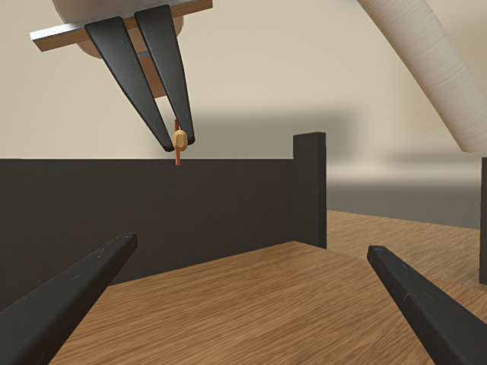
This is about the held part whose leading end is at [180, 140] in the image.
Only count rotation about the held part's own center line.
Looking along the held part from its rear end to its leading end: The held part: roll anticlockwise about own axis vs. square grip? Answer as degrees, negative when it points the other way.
19
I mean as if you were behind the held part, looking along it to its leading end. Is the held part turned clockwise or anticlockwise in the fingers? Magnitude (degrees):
Anticlockwise, 19°
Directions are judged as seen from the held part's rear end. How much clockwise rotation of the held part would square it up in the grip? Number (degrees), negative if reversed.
19
